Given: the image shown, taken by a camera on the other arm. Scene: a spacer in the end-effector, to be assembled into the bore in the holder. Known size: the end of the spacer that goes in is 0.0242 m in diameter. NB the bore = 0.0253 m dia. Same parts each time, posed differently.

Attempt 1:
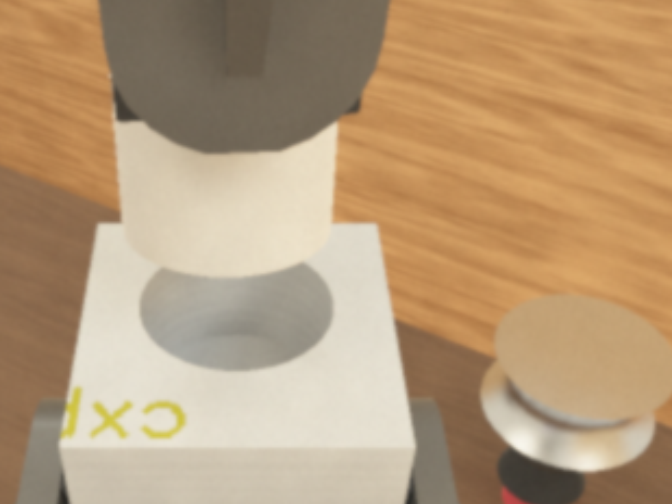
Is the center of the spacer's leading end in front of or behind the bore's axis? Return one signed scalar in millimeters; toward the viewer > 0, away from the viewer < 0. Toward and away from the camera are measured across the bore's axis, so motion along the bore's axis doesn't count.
3

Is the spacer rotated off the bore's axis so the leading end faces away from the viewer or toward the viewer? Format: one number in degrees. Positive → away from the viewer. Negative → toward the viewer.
-7
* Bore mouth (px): (236, 303)
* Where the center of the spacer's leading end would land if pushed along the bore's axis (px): (227, 318)
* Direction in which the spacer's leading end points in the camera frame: [0.00, 0.80, 0.61]

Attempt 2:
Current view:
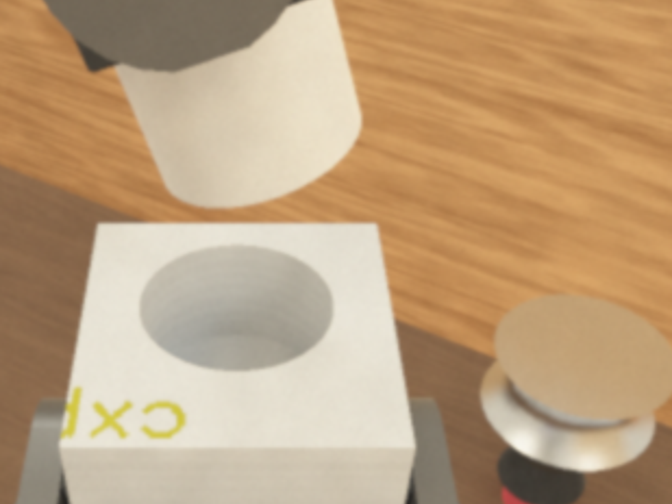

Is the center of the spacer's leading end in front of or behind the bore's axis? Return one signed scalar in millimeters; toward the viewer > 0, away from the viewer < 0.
-4

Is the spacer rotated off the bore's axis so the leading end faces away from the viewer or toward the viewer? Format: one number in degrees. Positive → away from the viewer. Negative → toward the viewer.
0
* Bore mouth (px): (236, 303)
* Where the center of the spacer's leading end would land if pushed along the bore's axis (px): (257, 283)
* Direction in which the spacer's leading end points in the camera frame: [0.30, 0.68, 0.67]

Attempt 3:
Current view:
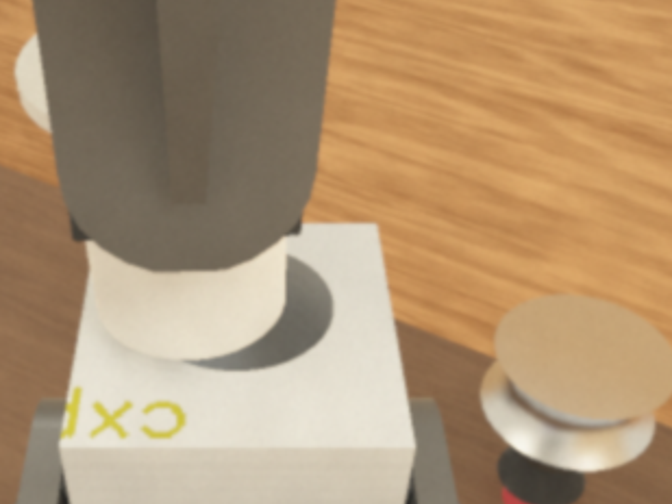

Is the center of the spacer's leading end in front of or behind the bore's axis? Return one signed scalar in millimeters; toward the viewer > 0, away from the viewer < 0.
0

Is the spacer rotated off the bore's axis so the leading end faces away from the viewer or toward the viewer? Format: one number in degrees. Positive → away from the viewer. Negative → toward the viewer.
0
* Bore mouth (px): (236, 303)
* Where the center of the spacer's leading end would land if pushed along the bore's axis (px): (191, 303)
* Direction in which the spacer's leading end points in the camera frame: [0.03, 0.71, 0.71]

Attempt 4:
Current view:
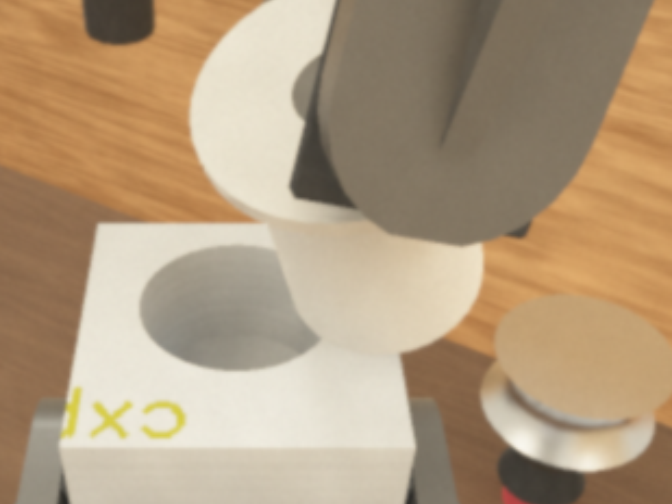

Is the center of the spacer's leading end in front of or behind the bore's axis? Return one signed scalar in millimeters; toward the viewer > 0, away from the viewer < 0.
-3

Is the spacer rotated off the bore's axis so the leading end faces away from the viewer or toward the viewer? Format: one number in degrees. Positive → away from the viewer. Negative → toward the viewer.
18
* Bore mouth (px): (236, 303)
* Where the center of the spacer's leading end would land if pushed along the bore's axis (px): (380, 299)
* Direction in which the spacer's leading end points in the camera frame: [0.23, 0.46, 0.86]

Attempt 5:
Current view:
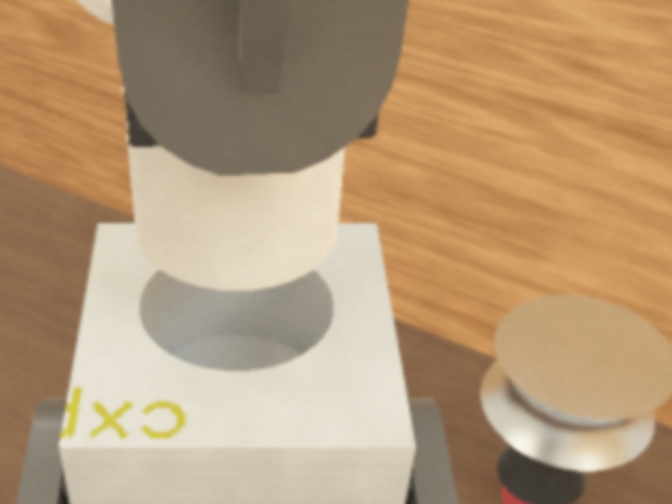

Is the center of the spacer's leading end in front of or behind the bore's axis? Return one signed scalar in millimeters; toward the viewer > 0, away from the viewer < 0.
0

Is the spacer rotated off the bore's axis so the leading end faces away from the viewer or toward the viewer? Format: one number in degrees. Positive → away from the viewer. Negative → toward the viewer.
0
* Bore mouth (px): (236, 303)
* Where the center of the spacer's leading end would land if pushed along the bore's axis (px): (236, 303)
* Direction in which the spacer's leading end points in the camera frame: [0.00, 0.71, 0.70]

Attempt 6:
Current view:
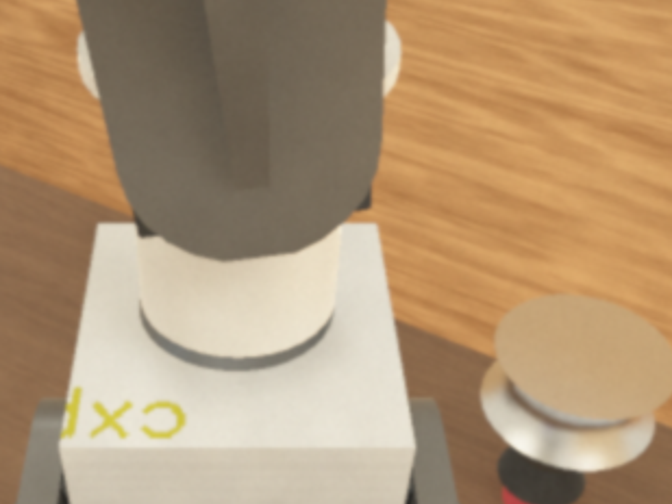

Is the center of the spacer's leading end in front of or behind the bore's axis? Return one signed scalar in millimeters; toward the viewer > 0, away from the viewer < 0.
3

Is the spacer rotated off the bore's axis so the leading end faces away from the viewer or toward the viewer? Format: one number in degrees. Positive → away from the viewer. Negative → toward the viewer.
-1
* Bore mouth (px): (236, 303)
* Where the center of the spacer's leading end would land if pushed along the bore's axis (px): (237, 316)
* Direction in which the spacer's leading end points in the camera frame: [0.00, 0.73, 0.68]

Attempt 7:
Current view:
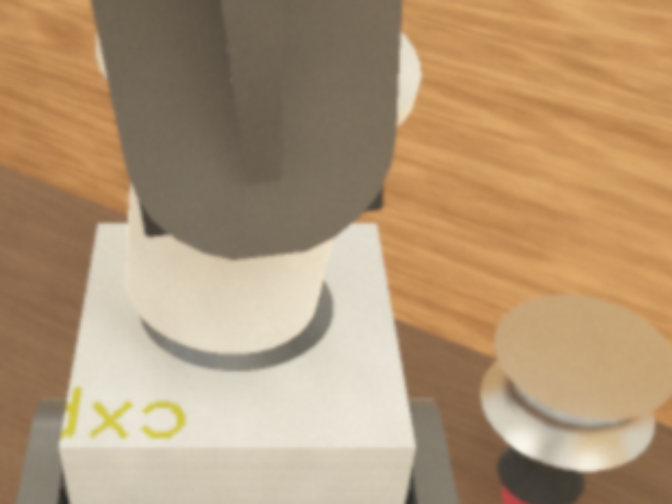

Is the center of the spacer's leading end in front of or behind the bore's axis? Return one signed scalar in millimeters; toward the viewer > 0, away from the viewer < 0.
2

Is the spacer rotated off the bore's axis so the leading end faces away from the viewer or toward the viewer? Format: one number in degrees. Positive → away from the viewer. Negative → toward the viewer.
3
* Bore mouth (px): (236, 303)
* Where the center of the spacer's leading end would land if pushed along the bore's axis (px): (222, 311)
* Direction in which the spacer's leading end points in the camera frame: [-0.13, 0.67, 0.73]

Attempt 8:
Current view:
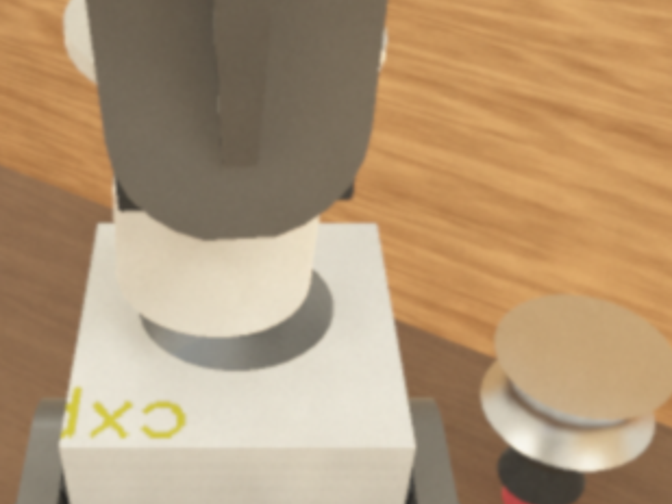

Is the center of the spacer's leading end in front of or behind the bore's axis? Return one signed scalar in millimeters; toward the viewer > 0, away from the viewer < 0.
0

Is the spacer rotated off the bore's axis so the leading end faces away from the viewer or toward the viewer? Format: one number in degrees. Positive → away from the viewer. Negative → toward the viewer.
0
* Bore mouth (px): (236, 303)
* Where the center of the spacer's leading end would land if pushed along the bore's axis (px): (214, 305)
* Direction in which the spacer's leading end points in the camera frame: [-0.06, 0.71, 0.70]
